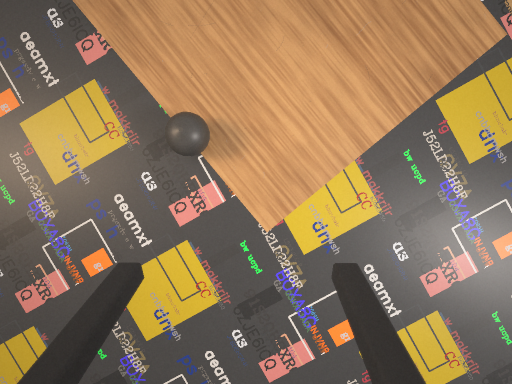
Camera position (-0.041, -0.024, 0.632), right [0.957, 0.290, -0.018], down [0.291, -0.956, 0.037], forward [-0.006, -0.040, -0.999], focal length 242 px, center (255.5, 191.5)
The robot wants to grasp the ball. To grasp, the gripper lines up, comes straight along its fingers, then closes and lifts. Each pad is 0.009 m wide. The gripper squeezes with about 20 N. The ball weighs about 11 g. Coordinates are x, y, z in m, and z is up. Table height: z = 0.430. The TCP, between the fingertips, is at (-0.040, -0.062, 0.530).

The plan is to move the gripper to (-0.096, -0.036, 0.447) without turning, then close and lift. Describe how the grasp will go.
The fingers miss it, and close on air.
